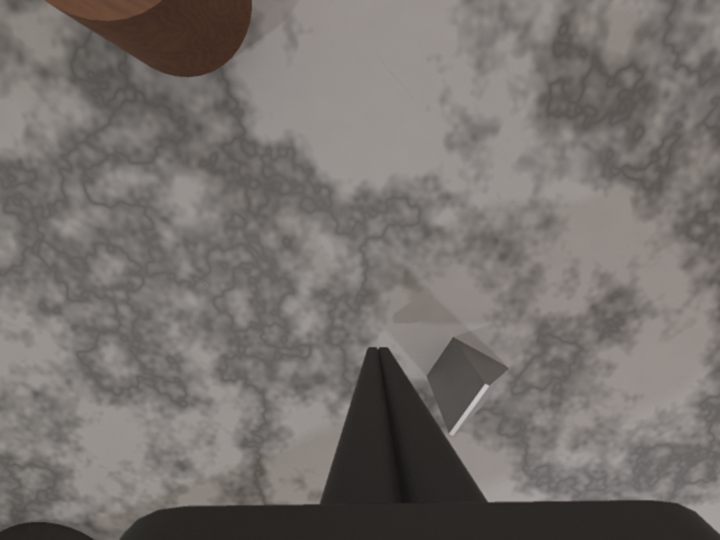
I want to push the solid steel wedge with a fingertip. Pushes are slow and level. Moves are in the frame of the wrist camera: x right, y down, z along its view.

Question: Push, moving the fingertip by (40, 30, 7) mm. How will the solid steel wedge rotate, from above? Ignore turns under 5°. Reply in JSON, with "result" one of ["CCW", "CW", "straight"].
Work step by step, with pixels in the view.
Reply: The push goes from (377, 351) to (457, 408).
In the view, it goes mostly right.
The center of mass is at (468, 383). Projected to the push's height, it's at (475, 395).
The push's line passes below the center of mass.
Pushing right, below the center of mass, turns it counterclockwise.
Answer: {"result": "CCW"}
